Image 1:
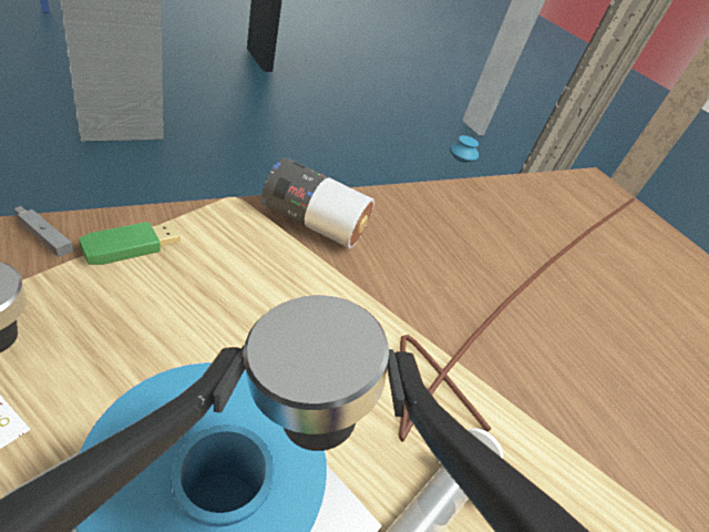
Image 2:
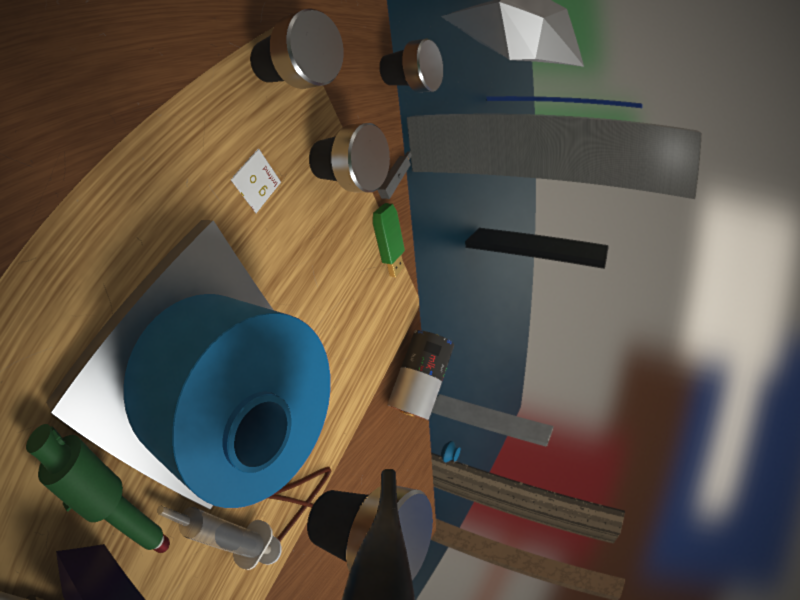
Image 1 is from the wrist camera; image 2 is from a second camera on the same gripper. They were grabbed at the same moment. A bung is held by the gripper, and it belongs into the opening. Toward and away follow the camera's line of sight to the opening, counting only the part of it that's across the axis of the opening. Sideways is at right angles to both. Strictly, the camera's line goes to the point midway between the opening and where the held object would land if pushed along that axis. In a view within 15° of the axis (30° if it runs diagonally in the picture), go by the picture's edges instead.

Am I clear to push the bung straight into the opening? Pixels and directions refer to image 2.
Not yet. Tilt the bung's back end 9° down in the image and 8° away from the camera, pivoting on its leading end. Move the bung 13.5 mm up in the image and 18.8 mm towards the camera. Then push it straight in.
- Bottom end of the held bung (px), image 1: (319, 415)
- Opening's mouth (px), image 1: (224, 469)
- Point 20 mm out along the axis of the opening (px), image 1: (229, 435)
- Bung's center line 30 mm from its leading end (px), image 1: (316, 344)
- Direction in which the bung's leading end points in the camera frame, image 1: [-0.03, 0.74, 0.67]
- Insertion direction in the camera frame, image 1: [-0.24, 0.72, 0.65]
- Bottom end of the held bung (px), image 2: (327, 518)
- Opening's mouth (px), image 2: (262, 435)
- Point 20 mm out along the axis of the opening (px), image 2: (305, 459)
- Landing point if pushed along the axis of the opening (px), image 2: (271, 485)
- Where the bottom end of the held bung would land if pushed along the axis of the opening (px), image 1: (303, 461)
